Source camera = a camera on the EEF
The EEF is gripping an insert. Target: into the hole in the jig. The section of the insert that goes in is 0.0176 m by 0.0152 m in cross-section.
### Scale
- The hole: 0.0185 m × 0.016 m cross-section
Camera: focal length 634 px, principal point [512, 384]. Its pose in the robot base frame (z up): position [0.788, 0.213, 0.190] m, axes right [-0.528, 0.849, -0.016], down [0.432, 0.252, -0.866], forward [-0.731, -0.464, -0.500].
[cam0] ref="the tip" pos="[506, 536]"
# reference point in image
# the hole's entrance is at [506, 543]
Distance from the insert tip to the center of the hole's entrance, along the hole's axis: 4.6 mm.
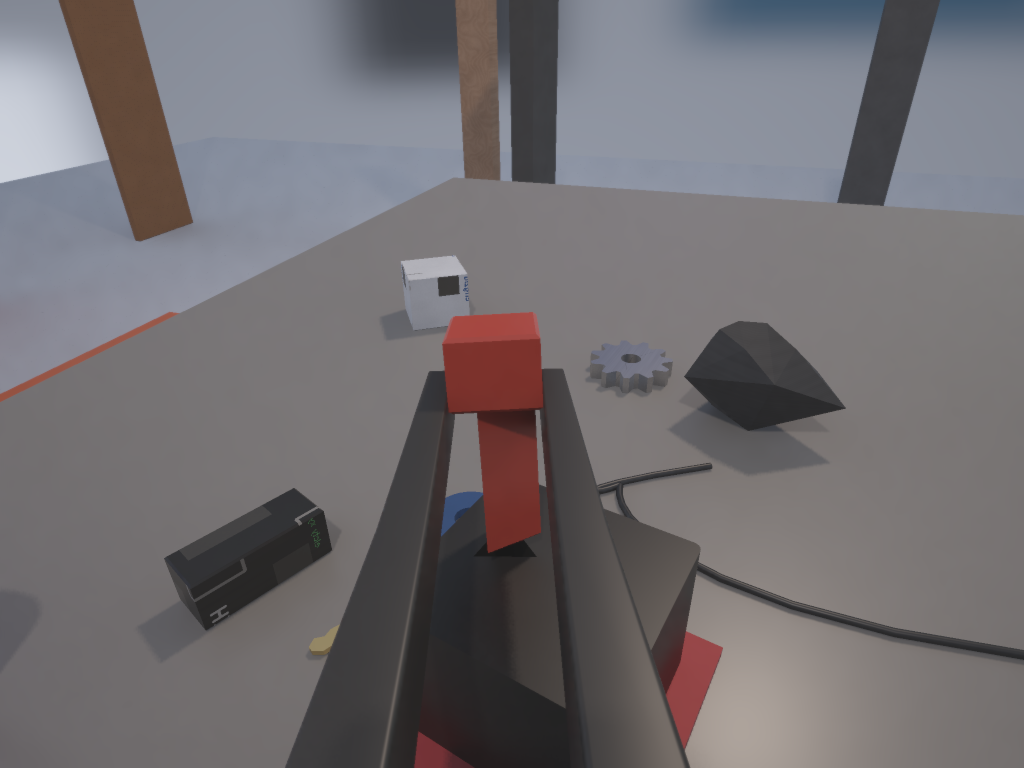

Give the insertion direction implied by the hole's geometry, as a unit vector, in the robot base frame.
[0.00, 0.00, -1.00]

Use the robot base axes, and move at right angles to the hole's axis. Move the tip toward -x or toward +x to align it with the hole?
-x

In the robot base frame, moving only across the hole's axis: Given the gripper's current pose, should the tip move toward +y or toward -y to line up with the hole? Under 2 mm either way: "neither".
neither

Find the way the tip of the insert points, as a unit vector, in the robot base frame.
[0.12, 0.12, -0.99]

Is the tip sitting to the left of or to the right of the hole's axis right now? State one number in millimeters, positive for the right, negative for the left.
0

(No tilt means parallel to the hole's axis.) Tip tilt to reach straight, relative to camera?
10° away from the camera.

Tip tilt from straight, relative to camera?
10° toward the camera.

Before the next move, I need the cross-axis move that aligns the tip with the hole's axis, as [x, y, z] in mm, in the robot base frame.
[-1.5, -1.2, 0.0]

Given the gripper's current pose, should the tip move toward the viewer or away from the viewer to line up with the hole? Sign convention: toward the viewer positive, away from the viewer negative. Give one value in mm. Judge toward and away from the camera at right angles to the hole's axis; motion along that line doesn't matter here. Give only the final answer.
-2

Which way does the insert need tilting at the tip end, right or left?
Left

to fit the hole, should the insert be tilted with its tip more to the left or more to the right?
left

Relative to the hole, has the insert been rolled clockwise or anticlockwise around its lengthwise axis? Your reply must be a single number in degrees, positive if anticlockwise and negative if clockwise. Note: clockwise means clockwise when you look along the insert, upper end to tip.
33

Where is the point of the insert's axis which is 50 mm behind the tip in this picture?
[495, 375]

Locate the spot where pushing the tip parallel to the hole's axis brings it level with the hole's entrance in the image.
[506, 548]

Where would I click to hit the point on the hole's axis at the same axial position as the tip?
[505, 531]

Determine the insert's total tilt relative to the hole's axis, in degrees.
10°
